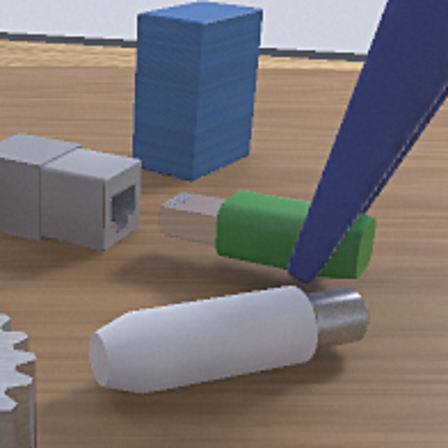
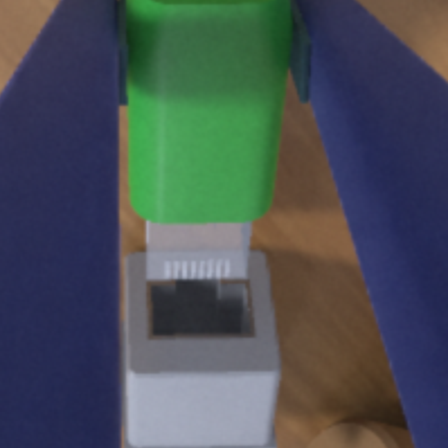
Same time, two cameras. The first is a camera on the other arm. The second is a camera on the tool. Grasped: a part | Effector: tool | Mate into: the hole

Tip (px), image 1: [169, 211]
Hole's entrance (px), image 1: [123, 205]
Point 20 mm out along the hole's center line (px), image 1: [198, 221]
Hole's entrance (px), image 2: [199, 309]
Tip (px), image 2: [195, 256]
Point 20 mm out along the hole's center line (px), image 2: [205, 211]
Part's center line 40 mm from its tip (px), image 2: [207, 16]
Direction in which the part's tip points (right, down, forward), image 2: [0.01, 0.75, 0.67]
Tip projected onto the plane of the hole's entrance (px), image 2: [192, 312]
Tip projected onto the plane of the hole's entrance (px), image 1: [124, 201]
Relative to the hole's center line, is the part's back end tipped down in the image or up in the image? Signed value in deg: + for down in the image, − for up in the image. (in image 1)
-1
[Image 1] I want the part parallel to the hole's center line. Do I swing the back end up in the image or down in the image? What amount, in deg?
Down, 1°
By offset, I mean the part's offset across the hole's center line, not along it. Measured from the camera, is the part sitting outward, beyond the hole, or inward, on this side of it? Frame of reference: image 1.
Outward
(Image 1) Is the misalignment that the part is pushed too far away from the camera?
Yes
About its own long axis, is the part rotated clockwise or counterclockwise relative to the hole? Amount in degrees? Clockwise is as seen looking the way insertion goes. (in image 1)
0°
